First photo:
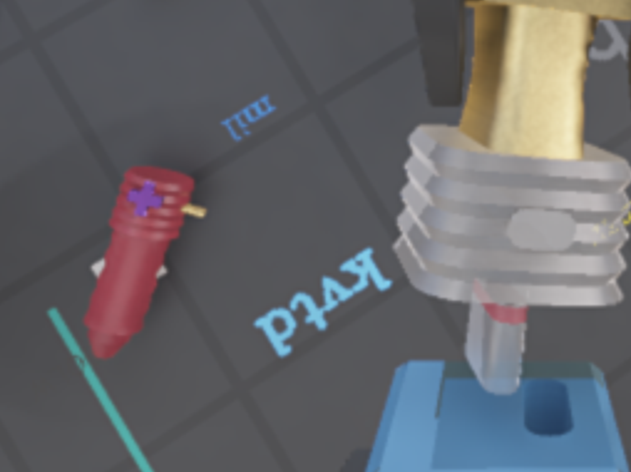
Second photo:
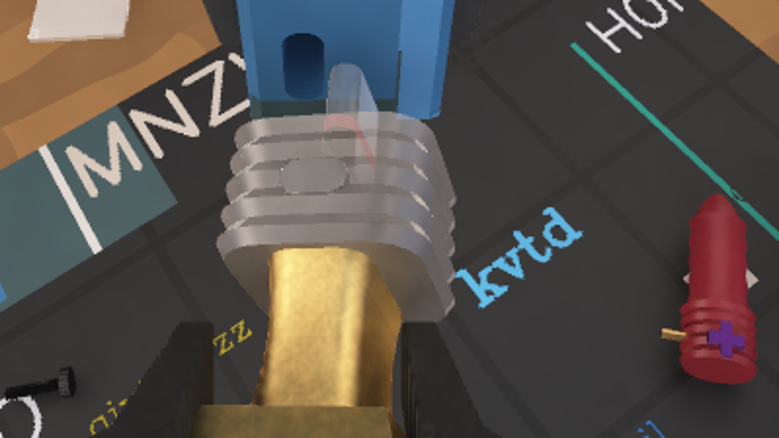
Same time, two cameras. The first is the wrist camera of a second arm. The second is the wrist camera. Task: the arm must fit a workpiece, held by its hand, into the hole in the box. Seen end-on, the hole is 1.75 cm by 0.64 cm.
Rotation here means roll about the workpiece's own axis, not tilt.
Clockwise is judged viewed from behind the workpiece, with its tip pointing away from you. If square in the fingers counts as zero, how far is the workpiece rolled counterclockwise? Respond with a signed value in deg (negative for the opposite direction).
14
